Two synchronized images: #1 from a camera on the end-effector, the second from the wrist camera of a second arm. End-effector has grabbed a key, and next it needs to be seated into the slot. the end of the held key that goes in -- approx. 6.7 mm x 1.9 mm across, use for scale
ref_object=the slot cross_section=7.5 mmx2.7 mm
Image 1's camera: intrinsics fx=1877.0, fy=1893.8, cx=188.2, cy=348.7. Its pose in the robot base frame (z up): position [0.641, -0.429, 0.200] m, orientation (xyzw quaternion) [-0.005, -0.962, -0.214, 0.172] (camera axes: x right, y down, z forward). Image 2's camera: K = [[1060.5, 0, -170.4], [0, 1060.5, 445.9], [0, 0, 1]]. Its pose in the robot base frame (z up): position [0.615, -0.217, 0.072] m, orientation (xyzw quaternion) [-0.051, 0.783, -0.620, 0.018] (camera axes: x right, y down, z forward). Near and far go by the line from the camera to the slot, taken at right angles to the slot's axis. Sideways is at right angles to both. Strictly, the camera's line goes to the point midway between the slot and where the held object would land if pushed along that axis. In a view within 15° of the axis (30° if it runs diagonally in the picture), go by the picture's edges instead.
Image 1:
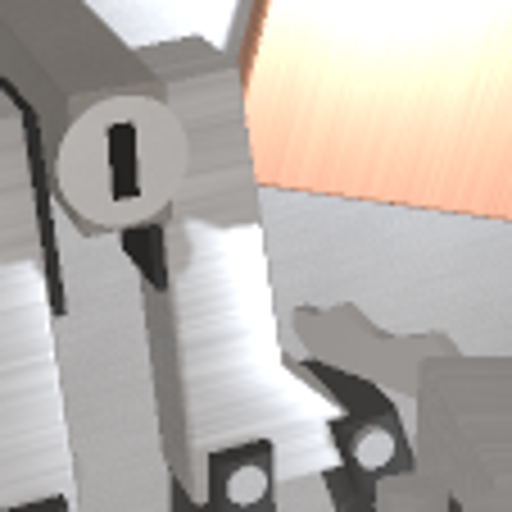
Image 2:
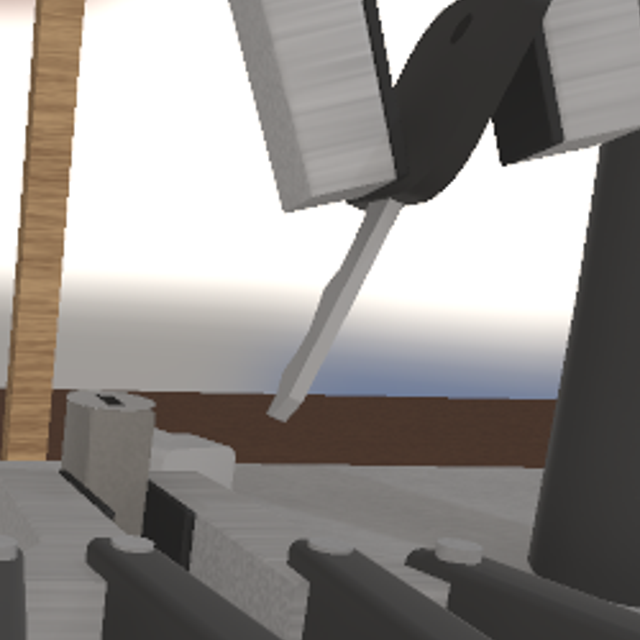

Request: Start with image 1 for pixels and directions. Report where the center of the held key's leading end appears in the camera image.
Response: (299, 315)
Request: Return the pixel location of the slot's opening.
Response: (123, 161)
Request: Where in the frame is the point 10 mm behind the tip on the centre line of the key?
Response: (373, 343)
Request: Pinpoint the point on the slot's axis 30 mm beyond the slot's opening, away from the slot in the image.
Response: (239, 298)
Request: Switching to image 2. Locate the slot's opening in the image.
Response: (110, 400)
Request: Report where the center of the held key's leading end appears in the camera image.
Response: (275, 418)
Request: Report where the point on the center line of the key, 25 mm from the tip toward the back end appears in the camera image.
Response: (367, 238)
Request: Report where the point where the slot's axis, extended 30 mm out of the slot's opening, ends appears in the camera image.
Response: (132, 189)
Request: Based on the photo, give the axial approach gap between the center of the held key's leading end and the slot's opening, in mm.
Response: 2
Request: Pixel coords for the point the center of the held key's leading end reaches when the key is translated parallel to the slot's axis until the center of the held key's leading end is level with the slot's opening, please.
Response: (273, 435)
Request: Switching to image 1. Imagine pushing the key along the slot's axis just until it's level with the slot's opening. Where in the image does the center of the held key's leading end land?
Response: (290, 306)
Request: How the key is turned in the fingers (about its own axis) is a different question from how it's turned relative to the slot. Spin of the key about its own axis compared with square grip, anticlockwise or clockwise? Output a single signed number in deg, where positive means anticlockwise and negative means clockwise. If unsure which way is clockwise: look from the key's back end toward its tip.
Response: 1
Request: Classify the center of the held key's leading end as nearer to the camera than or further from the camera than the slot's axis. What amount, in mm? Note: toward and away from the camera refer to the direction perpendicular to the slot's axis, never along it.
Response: 24 mm further
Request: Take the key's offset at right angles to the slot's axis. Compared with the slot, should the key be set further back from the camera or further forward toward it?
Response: Further forward
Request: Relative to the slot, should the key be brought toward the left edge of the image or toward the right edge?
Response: It should be brought toward the left edge.
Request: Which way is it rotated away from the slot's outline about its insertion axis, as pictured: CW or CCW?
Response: CW
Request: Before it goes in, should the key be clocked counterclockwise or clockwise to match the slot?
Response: counterclockwise
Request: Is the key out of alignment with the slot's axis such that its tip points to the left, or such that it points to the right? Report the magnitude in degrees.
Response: 20° left
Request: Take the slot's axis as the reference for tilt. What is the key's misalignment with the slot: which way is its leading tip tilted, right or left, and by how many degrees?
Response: Left, 20 degrees
